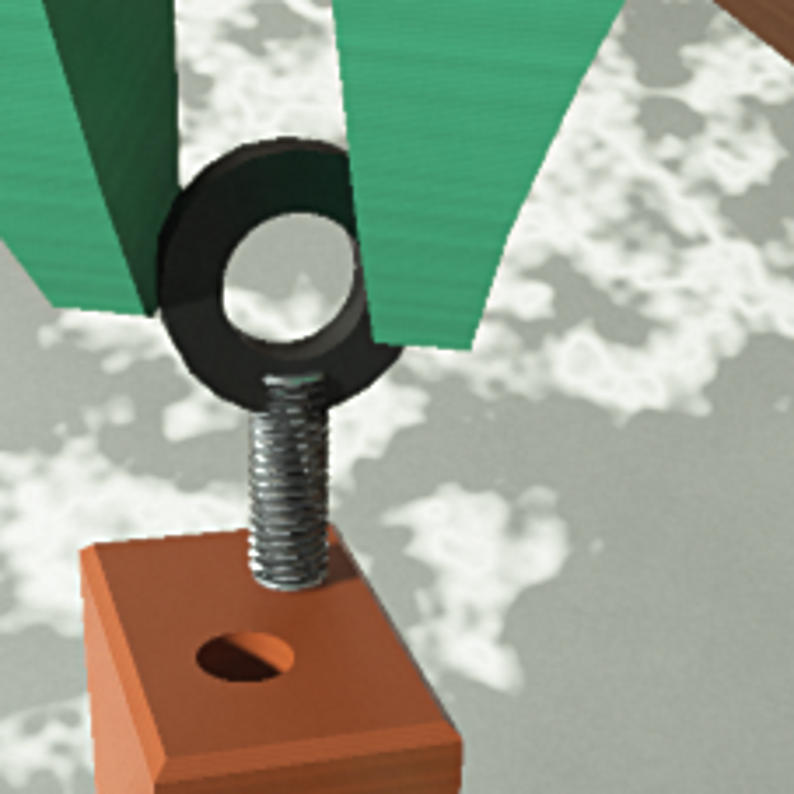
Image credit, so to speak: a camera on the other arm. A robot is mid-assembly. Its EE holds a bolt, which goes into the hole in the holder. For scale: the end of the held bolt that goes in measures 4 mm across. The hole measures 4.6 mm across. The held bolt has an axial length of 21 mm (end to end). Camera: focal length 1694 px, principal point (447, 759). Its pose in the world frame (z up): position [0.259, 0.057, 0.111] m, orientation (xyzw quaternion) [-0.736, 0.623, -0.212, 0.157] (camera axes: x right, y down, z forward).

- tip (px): (289, 574)
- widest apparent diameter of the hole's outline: 98 px
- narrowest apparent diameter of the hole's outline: 50 px
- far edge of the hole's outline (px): (245, 632)
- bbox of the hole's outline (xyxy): [195, 632, 293, 682]
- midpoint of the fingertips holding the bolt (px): (276, 300)
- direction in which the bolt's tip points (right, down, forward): [-0.06, 0.82, 0.56]
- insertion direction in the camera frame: [-0.06, 0.82, 0.56]
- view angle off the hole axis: 59 deg
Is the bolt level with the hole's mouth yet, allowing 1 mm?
yes
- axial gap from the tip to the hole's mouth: 0.2 mm
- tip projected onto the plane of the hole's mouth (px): (289, 576)
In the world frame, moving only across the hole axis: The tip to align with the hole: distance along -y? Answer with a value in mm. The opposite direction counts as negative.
-0.9
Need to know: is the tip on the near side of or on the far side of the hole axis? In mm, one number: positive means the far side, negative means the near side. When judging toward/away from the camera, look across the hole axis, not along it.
7.9
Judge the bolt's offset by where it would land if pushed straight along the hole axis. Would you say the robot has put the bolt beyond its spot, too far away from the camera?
Yes
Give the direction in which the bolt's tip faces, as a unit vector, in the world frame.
[-0.42, -0.11, -0.90]
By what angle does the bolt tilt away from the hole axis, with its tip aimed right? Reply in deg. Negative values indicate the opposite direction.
0
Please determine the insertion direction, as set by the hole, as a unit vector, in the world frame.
[-0.42, -0.11, -0.90]
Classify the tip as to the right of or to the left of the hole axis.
right
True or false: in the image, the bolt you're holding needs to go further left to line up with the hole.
True
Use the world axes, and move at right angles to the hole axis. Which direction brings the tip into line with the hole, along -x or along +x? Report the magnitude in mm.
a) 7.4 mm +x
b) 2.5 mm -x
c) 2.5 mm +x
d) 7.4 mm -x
d
